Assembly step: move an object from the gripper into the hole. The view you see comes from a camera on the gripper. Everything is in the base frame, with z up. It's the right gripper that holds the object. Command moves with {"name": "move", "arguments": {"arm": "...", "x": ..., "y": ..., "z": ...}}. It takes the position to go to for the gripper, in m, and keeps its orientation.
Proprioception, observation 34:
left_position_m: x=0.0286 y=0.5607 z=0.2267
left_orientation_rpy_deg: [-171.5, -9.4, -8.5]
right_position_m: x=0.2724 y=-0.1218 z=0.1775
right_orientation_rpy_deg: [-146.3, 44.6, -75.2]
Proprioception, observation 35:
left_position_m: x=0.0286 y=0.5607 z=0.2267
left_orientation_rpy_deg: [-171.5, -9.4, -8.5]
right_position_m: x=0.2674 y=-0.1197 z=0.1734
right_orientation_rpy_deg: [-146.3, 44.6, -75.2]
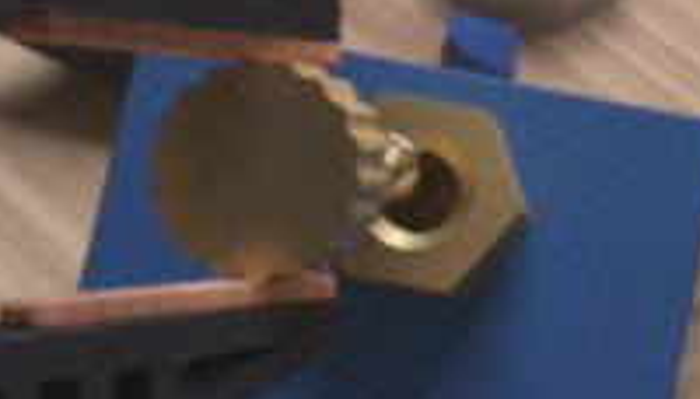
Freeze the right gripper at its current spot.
{"name": "move", "arguments": {"arm": "right", "x": 0.2674, "y": -0.1197, "z": 0.1734}}
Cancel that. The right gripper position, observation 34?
x=0.2724 y=-0.1218 z=0.1775
